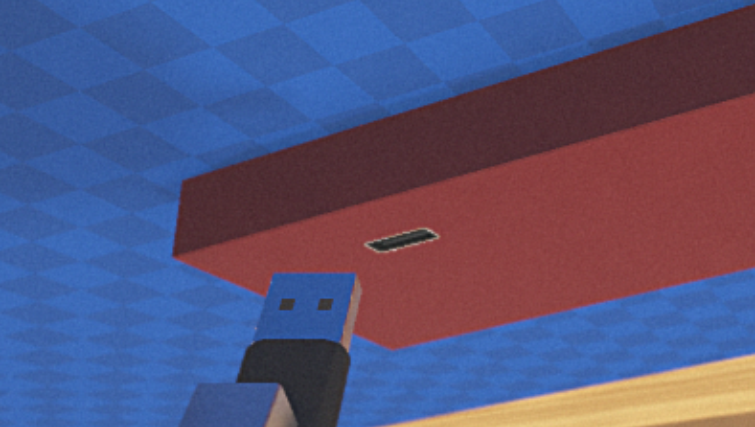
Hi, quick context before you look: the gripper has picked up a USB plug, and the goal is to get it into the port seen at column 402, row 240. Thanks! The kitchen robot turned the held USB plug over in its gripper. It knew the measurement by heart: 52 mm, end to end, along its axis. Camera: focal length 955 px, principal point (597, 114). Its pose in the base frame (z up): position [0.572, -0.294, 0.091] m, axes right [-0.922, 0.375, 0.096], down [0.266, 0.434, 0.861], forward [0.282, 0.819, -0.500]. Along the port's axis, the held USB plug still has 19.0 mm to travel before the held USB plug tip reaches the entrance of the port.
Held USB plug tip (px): (318, 280)
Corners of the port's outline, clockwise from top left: (365, 243), (424, 227), (438, 237), (380, 252)
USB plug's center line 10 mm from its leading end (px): (302, 340)
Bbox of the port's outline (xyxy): [365, 227, 438, 252]
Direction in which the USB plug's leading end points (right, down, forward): [0.00, -0.69, 0.73]
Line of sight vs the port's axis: 66.7 degrees
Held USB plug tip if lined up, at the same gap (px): (401, 341)

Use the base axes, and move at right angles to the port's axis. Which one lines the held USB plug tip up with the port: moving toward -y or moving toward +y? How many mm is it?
+y, 31.7 mm

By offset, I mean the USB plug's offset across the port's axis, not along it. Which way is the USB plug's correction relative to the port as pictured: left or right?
Right

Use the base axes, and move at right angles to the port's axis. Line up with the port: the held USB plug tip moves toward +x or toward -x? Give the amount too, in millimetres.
+x, 6.1 mm

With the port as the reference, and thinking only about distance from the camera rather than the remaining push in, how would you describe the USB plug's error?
Closer to the camera than the target

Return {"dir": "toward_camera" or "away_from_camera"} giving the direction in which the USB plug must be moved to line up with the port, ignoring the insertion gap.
{"dir": "away_from_camera"}

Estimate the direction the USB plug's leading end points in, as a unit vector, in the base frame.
[0.02, 0.30, -0.95]

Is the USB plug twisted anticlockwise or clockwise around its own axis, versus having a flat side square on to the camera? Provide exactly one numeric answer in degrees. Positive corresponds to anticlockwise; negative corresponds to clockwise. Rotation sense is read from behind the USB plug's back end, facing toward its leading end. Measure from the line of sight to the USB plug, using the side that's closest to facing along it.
19.8

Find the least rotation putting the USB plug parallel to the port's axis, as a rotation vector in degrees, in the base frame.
[-17, 1, 0]

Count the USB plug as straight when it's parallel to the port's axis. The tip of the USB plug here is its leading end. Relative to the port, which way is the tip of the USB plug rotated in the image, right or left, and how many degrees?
Right, 8.7 degrees

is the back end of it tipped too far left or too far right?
left

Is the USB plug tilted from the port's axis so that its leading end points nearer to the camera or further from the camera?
Further

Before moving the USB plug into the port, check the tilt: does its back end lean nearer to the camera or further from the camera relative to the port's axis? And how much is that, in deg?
Nearer, 15.1 degrees

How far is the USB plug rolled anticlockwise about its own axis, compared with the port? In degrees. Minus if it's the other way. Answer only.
-22.9

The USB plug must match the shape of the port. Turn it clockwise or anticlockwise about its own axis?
Anticlockwise
